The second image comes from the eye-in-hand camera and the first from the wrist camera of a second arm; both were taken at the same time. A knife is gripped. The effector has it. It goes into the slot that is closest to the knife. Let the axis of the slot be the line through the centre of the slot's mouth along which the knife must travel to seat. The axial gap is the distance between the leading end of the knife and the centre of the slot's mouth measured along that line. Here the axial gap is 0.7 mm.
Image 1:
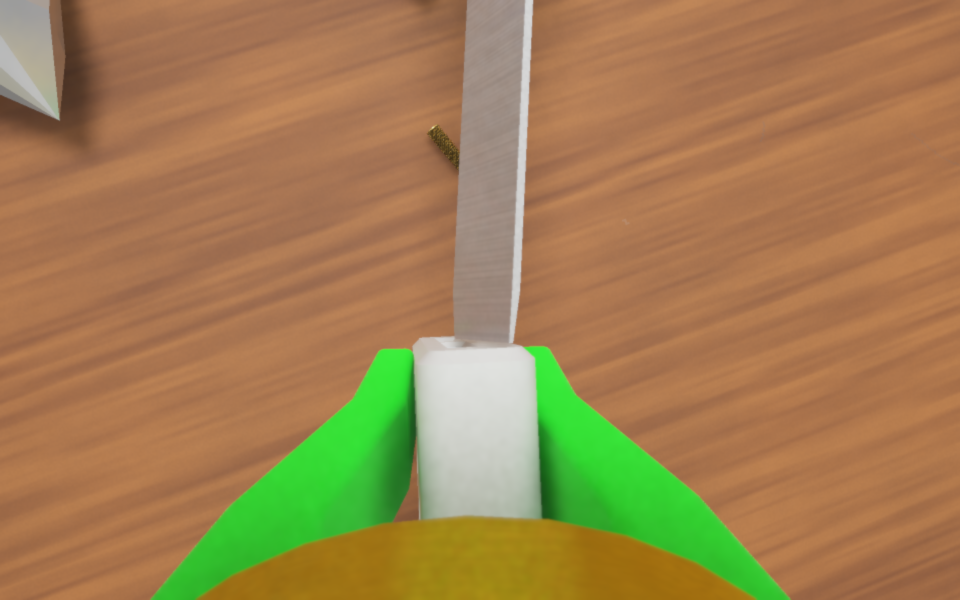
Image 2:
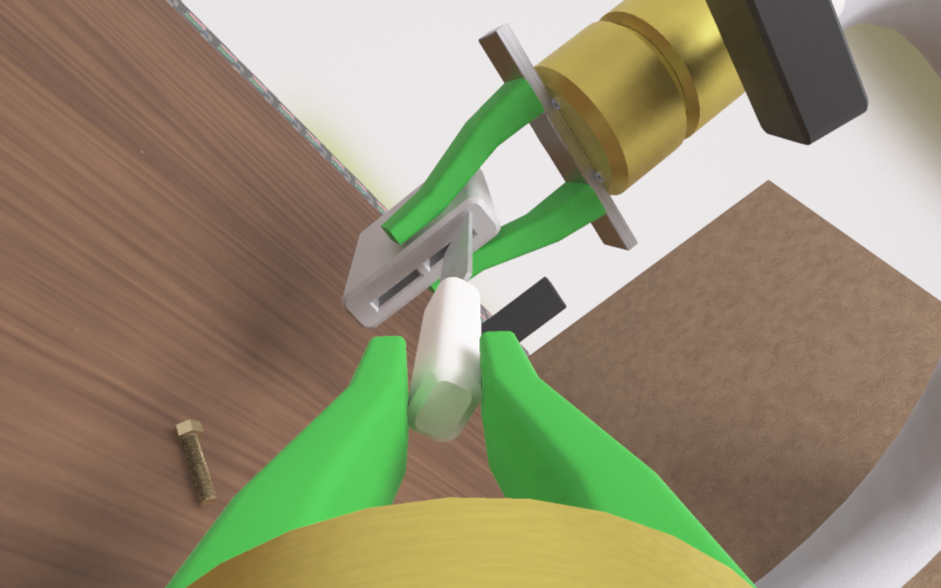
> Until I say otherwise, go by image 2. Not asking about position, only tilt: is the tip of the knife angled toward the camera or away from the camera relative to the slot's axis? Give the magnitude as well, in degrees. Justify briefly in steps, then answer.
If it were straight, the knife would be seen about 19° from end-on
It's seen about 15° from end-on
Its back end leans 19 - 15 = 4° toward the camera, so its tip points away from the camera
Answer: away, 4°

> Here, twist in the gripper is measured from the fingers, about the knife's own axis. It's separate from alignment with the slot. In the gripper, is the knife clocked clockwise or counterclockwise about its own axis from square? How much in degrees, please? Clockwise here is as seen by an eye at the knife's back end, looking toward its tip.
clockwise, 30°

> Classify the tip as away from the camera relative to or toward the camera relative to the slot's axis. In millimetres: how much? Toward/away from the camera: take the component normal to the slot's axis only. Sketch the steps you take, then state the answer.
Image 2: tip at (458, 231), slot at (449, 248)
Image 1: tip at (481, 340), slot at (457, 344)
Let g be the gap along the axis, d the offset away from image 2's camera, and s the offset to the right in image 2
s ≈ 3.9 mm
In image 2 it looks -6.0 mm out along the axis: 0.34 g + 0.94 d - 0.02 s = -6.0
In image 1 it looks 0.4 mm out along the axis: 1.0 g + 0.02 d - 0.04 s = 0.4
Solving: g = 0.7 mm, d = -6.5 mm
Answer: toward, 6.5 mm

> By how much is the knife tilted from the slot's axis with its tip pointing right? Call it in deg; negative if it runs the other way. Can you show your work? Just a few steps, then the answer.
Tip at (458, 231)
50 mm back along its center line: (454, 274)
If it were straight, that would be at (465, 284)
The difference has a component of 10.0 px left
At about 3.34 px/mm, that's 10.0 / 3.34 = 3.0 mm
Its back end leans asin(3.0 / 50) = 3° that way, so its tip points right
Answer: +3

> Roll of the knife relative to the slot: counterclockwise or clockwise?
counterclockwise

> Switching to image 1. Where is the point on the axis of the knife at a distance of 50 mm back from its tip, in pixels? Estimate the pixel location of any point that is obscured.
(495, 39)

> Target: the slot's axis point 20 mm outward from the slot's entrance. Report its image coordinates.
(452, 228)

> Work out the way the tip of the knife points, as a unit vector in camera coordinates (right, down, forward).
[-0.05, 1.00, -0.04]

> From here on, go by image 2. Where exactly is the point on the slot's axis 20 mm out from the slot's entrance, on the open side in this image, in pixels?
(451, 268)

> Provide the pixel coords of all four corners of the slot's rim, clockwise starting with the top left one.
(424, 263), (469, 228), (474, 234), (430, 268)

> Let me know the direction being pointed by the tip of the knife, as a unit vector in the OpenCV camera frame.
[-0.01, -0.34, 0.94]

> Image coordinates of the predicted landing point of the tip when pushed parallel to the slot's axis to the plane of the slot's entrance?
(457, 230)

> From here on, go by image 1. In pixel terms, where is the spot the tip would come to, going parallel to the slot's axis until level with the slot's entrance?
(481, 345)
